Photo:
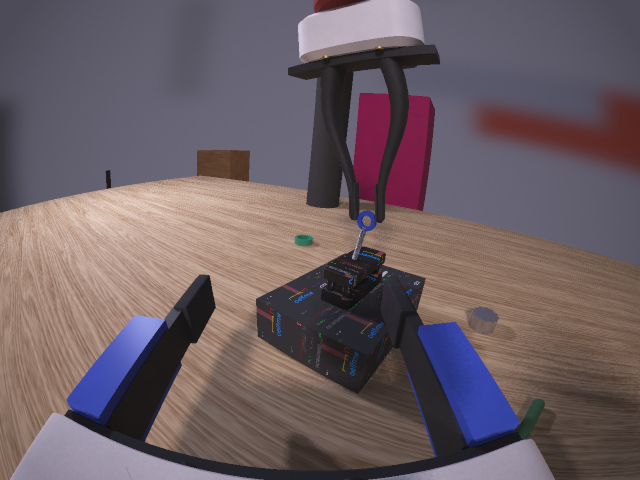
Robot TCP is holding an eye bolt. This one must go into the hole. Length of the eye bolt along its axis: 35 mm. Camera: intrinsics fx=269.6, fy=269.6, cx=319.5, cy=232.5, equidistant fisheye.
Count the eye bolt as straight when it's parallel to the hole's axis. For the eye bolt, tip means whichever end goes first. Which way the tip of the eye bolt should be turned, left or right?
It should be turned to the right.
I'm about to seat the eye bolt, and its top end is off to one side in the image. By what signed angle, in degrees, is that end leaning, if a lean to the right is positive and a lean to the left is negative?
10°
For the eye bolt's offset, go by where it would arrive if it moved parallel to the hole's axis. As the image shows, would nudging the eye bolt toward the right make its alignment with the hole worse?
No
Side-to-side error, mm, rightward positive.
-2.2 mm
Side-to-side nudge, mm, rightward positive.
2.2 mm
